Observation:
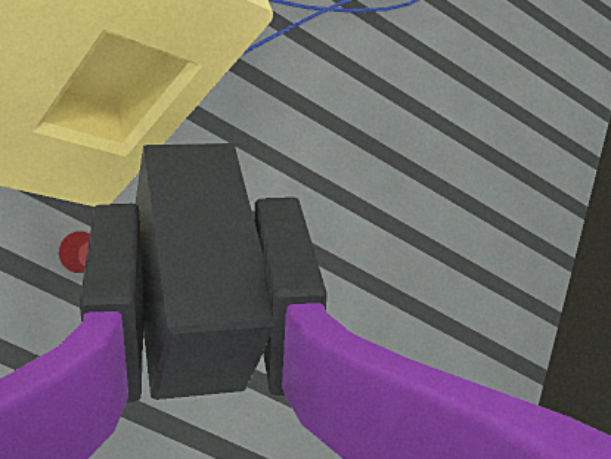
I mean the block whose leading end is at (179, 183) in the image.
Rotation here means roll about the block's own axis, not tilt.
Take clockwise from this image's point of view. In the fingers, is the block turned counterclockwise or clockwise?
clockwise
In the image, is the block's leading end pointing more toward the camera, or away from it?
away
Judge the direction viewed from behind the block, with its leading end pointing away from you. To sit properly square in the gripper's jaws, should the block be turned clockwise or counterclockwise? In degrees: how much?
counterclockwise, 9°
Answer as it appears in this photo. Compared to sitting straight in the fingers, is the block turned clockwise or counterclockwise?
clockwise
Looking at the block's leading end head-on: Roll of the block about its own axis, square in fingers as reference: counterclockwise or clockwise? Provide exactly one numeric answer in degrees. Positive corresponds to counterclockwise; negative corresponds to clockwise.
9
